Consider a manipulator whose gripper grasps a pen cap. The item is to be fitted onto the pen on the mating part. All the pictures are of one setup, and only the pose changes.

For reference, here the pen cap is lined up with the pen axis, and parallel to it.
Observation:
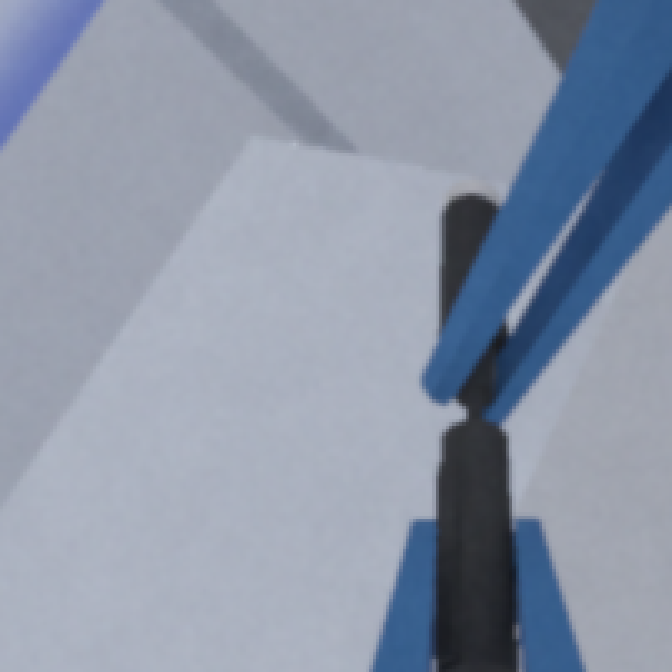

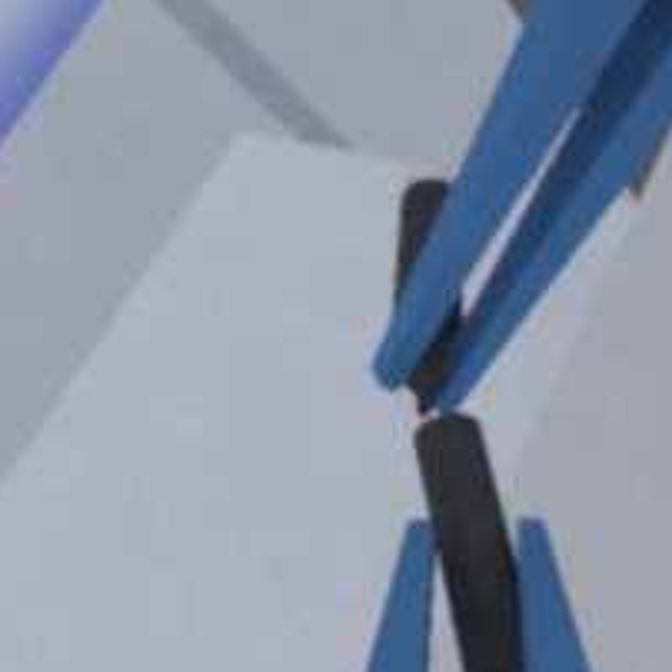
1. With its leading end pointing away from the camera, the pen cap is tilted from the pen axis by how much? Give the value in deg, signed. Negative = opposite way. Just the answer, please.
-9

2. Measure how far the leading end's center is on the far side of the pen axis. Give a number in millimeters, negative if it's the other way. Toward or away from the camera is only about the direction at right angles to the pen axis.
0

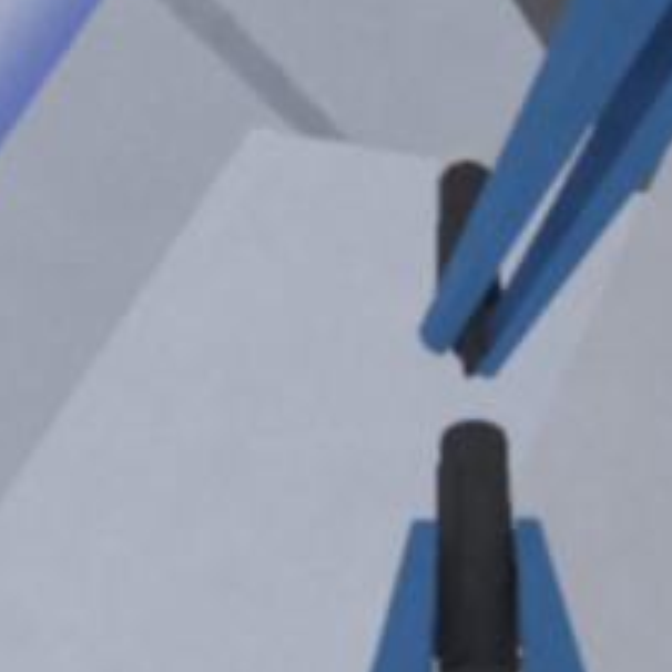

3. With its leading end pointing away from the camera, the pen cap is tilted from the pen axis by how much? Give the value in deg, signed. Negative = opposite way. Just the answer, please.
0

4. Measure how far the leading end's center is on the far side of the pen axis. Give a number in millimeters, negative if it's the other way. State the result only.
0

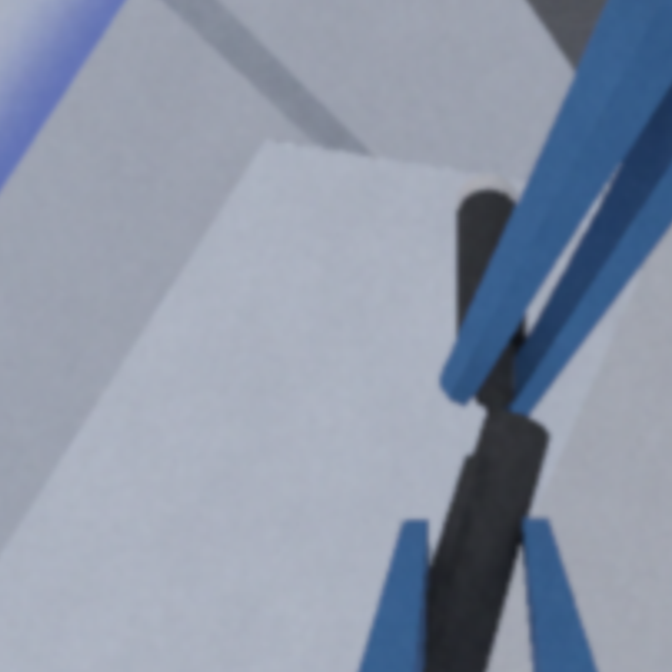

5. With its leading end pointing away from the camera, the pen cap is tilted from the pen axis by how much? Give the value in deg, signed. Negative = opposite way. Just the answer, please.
-13

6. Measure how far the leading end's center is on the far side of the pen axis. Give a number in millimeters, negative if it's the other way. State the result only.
-2

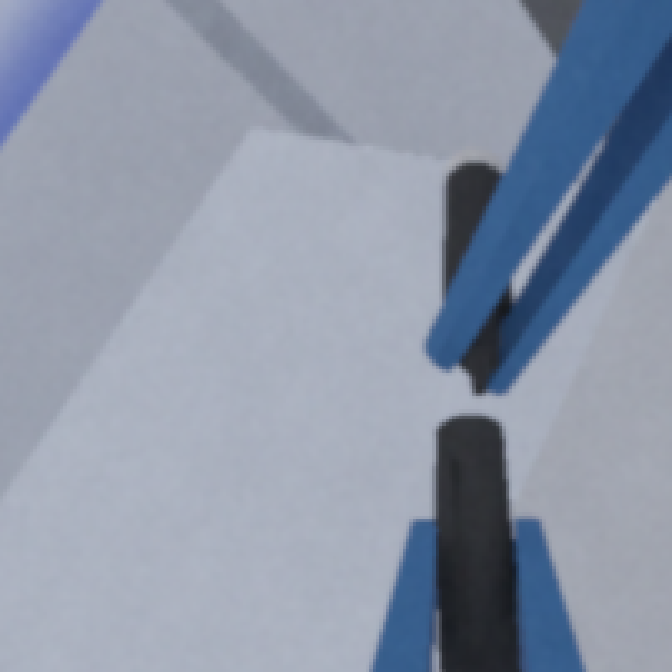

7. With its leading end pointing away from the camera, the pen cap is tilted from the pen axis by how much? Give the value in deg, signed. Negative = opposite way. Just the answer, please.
-7

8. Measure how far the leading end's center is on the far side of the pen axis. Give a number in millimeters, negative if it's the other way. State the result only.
4

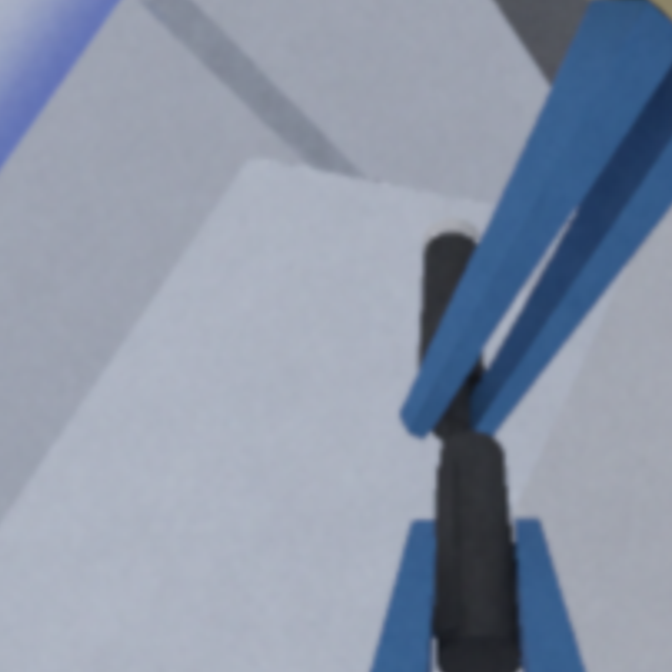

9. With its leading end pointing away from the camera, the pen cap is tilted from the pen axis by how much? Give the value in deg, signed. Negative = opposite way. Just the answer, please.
11

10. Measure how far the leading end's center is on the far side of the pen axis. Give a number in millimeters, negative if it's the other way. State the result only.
-5
